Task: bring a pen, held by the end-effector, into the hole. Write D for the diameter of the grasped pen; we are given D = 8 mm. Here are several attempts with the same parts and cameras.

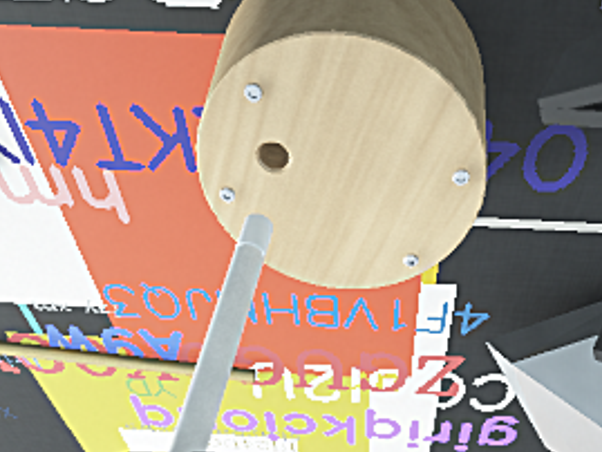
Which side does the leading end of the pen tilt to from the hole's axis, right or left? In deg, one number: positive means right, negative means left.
+4

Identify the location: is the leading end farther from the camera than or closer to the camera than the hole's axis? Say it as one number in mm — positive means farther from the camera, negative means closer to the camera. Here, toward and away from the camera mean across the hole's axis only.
+2

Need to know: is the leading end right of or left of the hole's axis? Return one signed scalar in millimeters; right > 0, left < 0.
0
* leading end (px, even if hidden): [259, 222]

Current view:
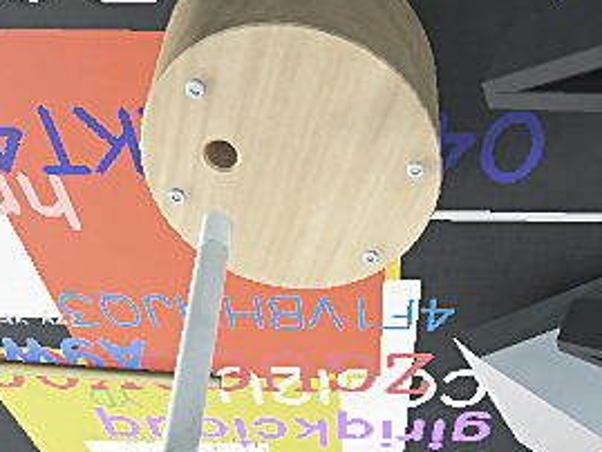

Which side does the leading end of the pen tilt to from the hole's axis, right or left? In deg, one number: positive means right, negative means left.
0

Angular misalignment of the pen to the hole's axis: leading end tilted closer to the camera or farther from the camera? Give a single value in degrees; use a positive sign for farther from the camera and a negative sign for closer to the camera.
0

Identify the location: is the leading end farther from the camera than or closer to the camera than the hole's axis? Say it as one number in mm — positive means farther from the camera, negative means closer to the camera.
+5

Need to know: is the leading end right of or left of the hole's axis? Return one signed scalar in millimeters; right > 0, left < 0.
+2
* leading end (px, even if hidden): [218, 220]

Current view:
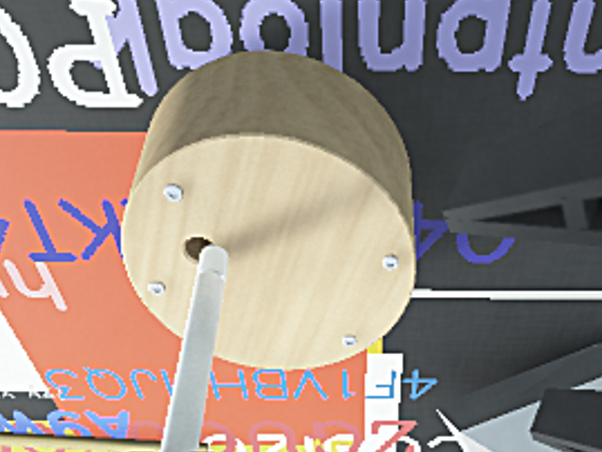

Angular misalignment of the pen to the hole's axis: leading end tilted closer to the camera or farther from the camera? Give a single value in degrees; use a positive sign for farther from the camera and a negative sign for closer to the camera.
+5

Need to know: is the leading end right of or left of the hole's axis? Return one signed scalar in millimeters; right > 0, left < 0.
+4
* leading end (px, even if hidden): [215, 255]

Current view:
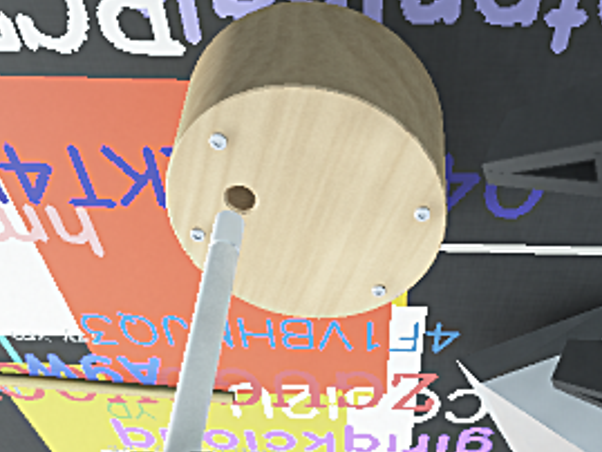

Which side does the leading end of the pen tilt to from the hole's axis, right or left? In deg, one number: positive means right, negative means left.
+1

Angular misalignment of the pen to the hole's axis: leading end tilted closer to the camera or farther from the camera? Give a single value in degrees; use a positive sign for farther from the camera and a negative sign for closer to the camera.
-1

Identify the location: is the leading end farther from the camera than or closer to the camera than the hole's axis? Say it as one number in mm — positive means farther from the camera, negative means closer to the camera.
-9

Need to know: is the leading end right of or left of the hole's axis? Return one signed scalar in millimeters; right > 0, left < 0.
-2
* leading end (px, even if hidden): [230, 219]

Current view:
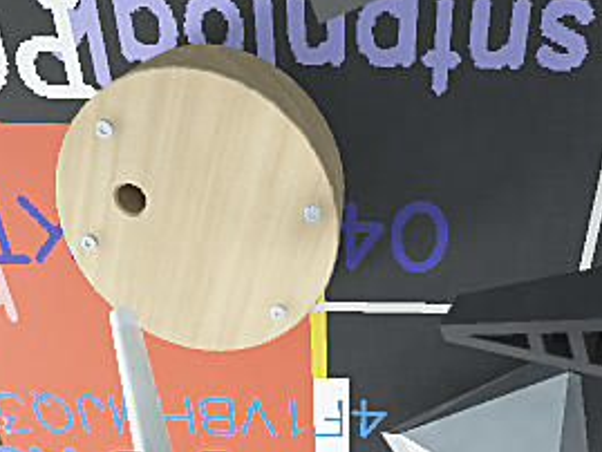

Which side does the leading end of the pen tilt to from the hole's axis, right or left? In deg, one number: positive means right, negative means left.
-21

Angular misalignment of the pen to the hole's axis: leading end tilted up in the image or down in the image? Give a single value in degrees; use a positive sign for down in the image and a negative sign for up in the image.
0

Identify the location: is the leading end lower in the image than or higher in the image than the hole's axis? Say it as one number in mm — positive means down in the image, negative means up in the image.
+27
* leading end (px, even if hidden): [123, 316]

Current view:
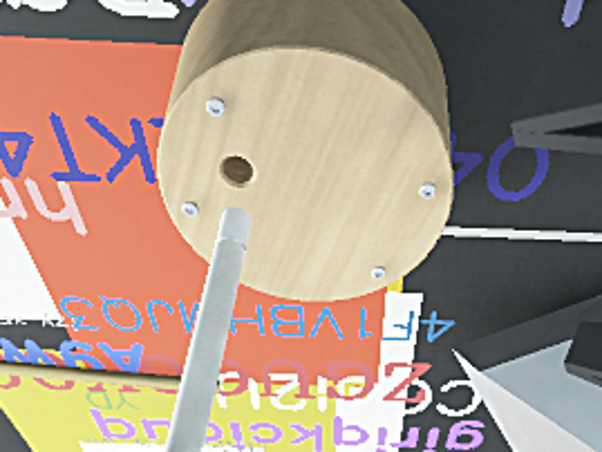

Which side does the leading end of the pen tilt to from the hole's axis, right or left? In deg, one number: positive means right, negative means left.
+3

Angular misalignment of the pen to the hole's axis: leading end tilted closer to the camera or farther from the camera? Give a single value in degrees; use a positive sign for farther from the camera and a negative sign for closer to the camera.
-2

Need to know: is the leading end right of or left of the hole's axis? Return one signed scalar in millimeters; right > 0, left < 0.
+2
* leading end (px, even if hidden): [237, 216]

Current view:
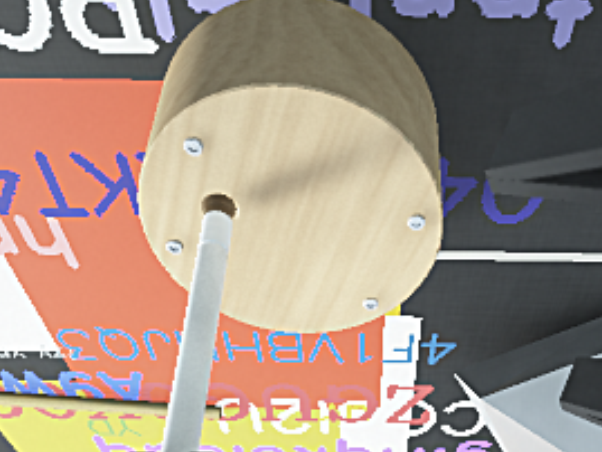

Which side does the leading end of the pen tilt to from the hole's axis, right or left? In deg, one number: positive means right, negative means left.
0

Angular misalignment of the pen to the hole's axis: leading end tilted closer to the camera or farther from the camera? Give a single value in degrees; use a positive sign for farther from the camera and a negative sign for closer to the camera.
0

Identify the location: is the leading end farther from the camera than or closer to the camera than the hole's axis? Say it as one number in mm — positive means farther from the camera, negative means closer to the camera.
0

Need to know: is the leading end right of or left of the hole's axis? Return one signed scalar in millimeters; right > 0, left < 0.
0
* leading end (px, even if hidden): [218, 220]

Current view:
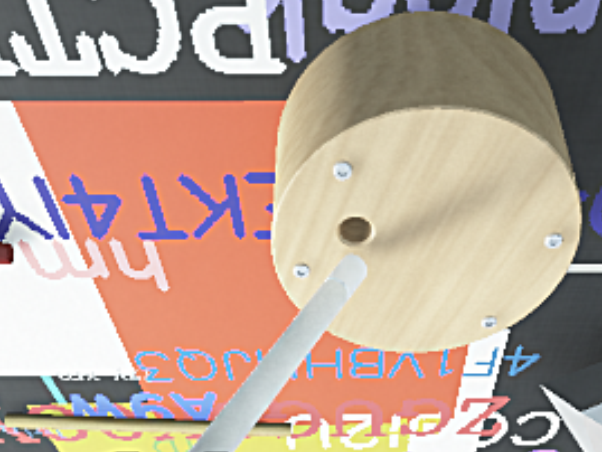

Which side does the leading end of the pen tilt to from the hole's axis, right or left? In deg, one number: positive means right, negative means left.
+27

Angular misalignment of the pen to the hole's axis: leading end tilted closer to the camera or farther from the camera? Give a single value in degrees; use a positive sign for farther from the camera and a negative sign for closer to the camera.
+7

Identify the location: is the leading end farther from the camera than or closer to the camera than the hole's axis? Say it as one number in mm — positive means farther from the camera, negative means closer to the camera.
+8
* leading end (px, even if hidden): [356, 264]
